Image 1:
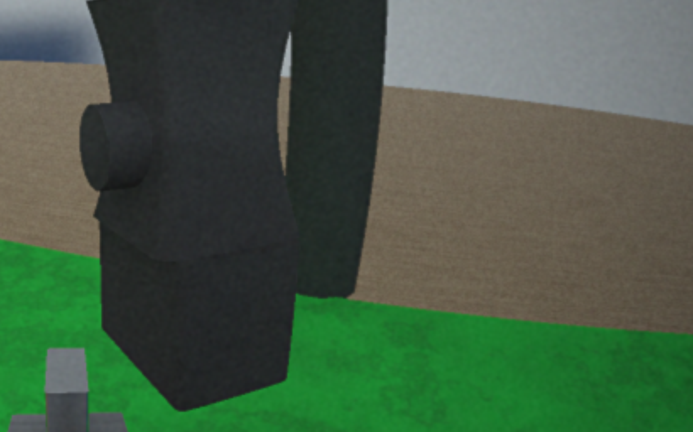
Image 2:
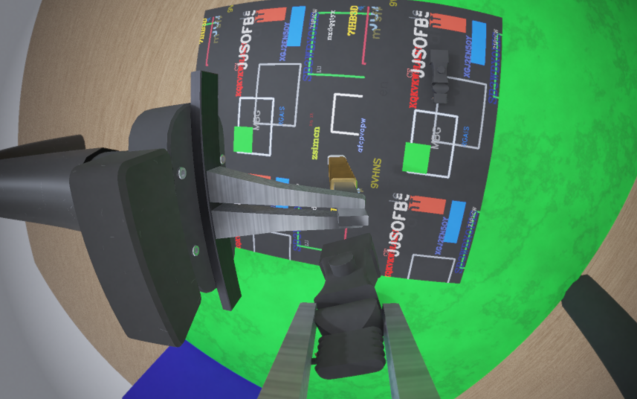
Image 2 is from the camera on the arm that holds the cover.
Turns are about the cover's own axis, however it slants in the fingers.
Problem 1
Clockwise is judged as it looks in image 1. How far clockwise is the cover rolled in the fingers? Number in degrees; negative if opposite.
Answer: -17
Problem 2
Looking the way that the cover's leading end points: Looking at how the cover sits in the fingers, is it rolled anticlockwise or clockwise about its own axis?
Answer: anticlockwise
